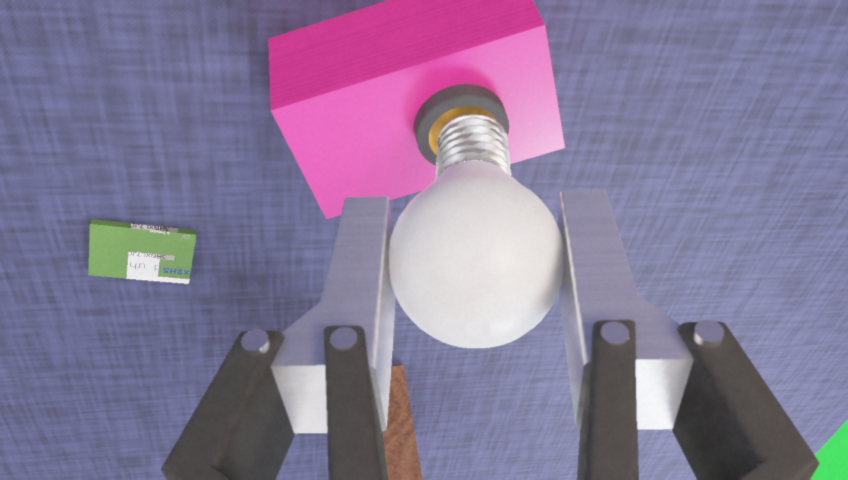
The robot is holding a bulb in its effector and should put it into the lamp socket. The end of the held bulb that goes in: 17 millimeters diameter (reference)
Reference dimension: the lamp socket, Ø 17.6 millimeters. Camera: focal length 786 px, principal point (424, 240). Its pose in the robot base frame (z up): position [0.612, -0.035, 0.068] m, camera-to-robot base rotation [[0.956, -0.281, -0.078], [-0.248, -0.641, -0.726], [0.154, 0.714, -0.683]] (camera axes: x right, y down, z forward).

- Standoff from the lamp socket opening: 10.0 mm
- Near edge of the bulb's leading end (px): (464, 115)
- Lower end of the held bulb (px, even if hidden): (472, 141)

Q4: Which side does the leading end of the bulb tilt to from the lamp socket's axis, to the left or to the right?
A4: Right

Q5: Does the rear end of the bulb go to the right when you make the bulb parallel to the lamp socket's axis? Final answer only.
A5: Yes

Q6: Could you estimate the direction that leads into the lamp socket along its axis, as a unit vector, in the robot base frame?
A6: [0.00, 0.00, -1.00]
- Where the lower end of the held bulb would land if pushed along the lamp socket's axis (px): (464, 115)

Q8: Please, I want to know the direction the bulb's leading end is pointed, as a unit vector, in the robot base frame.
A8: [0.17, -0.05, -0.98]

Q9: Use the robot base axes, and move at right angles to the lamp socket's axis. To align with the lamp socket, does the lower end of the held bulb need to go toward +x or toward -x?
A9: -x
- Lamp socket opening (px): (463, 134)

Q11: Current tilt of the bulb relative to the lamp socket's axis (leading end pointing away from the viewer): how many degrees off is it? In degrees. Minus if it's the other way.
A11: 3

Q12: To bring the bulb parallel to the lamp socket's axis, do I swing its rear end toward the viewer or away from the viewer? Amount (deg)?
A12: 3° away

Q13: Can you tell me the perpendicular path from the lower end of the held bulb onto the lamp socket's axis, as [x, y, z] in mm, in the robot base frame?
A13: [-1.5, -5.8, 0.0]
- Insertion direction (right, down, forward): [-0.15, -0.71, 0.68]

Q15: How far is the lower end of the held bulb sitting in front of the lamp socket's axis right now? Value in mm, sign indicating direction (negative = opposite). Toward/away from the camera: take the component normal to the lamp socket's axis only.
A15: 5.8

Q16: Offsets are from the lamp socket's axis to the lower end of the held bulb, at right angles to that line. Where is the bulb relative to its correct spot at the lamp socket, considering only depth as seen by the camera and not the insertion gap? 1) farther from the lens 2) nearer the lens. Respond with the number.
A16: 2
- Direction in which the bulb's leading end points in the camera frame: [0.03, -0.72, 0.69]
